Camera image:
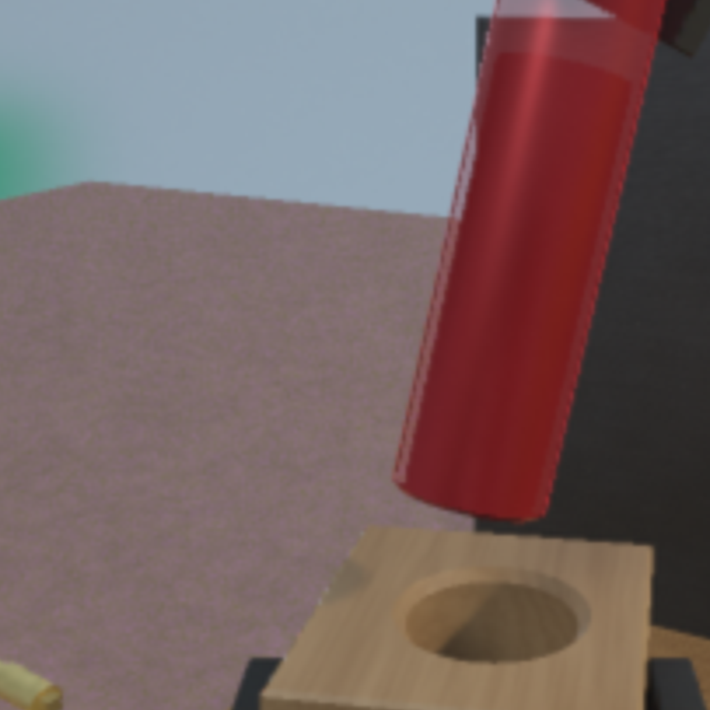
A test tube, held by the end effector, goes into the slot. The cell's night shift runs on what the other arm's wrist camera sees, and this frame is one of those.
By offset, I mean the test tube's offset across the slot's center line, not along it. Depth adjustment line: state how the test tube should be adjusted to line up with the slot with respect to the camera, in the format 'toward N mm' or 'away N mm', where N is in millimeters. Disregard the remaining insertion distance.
toward 3.6 mm
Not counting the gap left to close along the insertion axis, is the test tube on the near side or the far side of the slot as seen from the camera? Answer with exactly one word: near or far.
far
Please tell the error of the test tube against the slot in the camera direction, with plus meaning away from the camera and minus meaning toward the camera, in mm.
+3.6 mm
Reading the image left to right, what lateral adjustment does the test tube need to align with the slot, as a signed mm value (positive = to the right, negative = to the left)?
+3.9 mm
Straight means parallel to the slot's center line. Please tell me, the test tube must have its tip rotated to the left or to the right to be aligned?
To the right.
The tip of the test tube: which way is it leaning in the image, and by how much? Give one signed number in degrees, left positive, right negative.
12°
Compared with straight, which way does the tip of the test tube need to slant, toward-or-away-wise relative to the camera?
Away from the camera
